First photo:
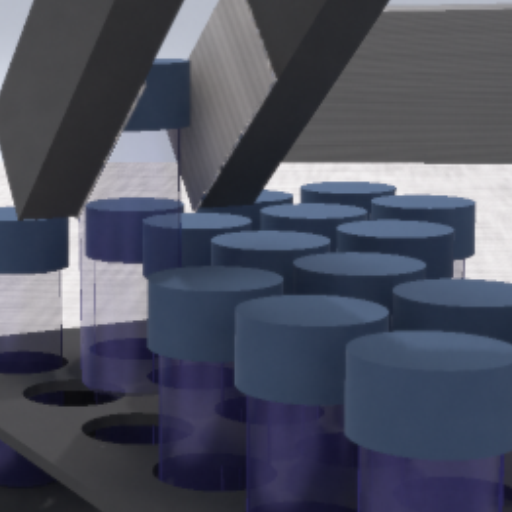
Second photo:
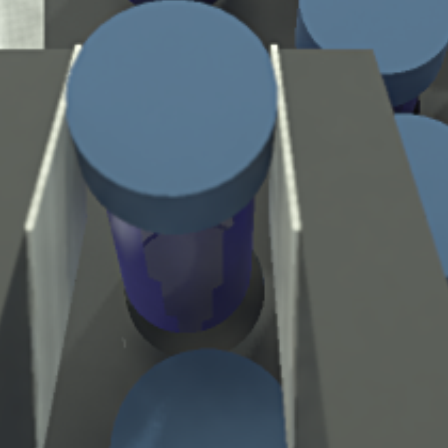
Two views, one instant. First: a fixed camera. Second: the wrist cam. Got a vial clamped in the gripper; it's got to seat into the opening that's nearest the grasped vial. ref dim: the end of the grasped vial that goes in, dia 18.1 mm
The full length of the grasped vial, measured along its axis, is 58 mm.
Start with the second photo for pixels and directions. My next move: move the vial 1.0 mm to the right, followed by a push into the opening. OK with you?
Yes. It's already straight, so go ahead.
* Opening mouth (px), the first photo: (137,428)
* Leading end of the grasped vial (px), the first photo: (132,384)
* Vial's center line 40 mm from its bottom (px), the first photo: (128,163)
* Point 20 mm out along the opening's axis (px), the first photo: (137,320)
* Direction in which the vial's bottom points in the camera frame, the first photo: [0.03, 0.99, 0.16]
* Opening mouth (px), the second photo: (195,287)
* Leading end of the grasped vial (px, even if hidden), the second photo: (186,269)
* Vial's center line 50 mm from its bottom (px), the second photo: (174,124)
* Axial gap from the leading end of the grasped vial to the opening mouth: 8.2 mm
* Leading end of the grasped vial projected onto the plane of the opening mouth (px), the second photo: (188,286)
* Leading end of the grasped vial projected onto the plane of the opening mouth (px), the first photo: (132,428)
